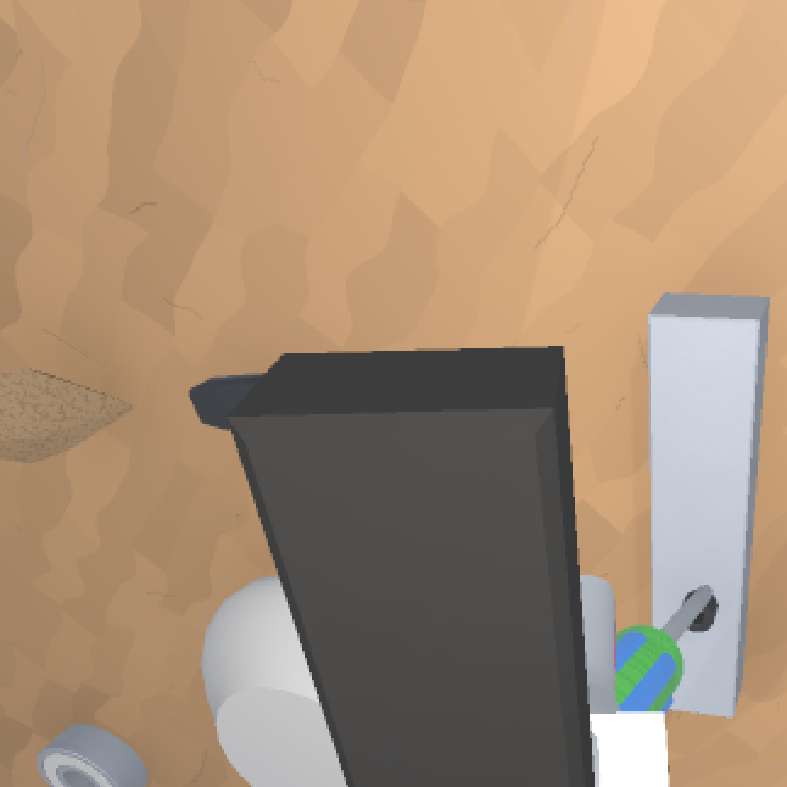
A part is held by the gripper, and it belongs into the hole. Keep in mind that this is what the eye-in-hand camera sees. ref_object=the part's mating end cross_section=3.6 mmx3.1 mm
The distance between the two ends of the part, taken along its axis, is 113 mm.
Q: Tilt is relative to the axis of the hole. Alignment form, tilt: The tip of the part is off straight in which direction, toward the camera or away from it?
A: The tip is off straight by 19.4° away from the camera.
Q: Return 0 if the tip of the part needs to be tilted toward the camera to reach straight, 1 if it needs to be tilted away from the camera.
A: 0
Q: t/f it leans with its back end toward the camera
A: true
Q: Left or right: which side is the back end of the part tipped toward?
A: Left
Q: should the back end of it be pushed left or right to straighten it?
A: right
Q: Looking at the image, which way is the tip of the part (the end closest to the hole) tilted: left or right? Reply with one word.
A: right
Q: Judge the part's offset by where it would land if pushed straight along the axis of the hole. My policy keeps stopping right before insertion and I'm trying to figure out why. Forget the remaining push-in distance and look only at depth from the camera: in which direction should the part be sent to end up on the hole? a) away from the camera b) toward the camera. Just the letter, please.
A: a
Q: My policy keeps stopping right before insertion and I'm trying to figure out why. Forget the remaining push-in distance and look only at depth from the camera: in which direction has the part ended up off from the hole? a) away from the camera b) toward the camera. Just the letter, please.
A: b
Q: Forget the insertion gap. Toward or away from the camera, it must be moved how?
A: Away from the camera
